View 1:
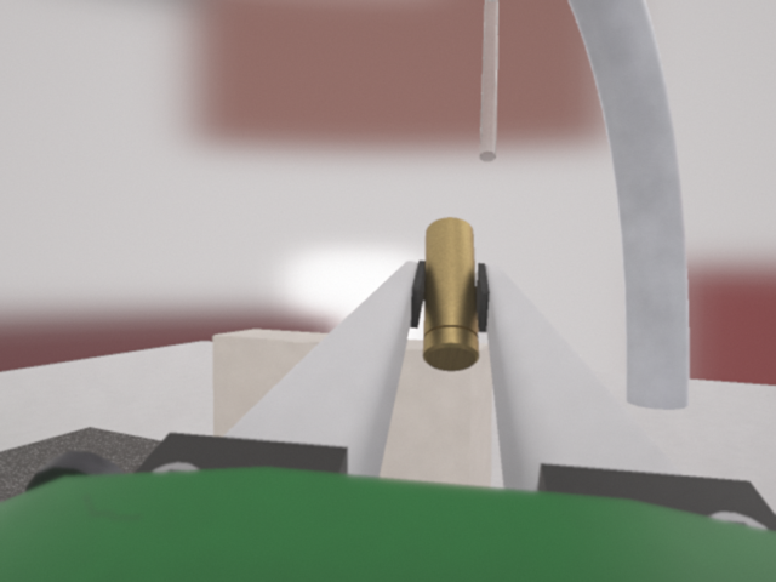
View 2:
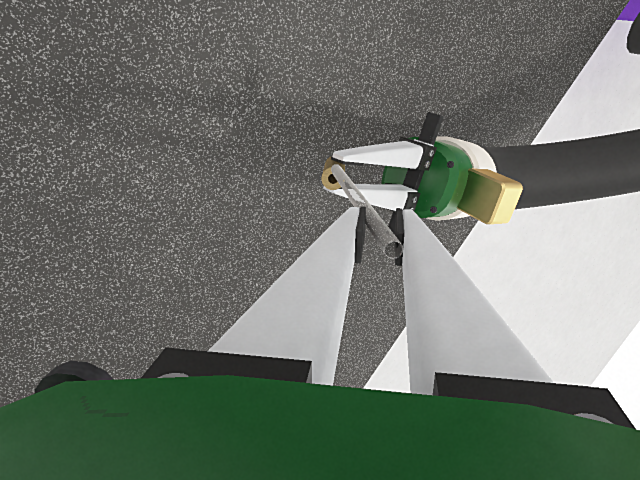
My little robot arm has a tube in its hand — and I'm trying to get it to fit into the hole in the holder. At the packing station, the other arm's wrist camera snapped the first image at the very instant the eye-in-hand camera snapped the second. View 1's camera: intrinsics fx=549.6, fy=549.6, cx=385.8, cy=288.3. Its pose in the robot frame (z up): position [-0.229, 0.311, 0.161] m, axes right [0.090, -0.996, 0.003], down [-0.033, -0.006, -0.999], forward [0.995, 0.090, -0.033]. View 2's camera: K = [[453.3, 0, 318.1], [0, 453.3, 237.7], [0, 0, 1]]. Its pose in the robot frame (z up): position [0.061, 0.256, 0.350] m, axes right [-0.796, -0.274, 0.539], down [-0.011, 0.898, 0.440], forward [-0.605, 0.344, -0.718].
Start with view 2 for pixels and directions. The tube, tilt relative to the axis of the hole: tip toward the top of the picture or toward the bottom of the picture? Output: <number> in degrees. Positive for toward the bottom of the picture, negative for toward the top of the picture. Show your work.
Tip at (336, 169)
50 mm back along its center line: (354, 195)
If it were straight, that would be at (332, 197)
The difference has a component of 2.1 px toward the top of the picture
At about 2.79 px/mm, that's 2.1 / 2.79 = 0.8 mm
Its rear end leans asin(0.8 / 50) = 1° that way, so its tip points toward the bottom of the picture
Answer: 1

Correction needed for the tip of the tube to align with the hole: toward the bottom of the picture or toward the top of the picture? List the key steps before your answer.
Tip at (336, 169), hole at (333, 178)
Gap along the axis ≈ 30.0 mm
Pushed straight in, it lands at (337, 157)
Its miss has a component of 21.0 px toward the top of the picture
Scale that way ≈ 1.92 px/mm
Offset = 21.0 / 1.92 = 10.9 mm
Answer: Down

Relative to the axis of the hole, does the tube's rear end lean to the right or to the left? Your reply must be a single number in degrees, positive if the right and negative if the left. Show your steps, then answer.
Tip at (336, 169)
50 mm back along its center line: (354, 195)
If it were straight, that would be at (332, 197)
The difference has a component of 22.5 px to the right
At about 2.88 px/mm, that's 22.5 / 2.88 = 7.8 mm
Its rear end leans asin(7.8 / 50) = 9° that way, so its tip points to the left
Answer: 9
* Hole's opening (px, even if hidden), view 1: (449, 233)
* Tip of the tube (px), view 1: (487, 156)
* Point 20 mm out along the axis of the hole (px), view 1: (448, 179)
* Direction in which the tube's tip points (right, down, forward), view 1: [-0.10, 0.89, -0.45]
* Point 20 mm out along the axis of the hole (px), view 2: (331, 187)
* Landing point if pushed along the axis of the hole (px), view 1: (493, 236)

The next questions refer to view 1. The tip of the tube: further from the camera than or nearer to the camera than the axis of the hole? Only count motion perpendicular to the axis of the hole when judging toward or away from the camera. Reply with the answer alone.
Further
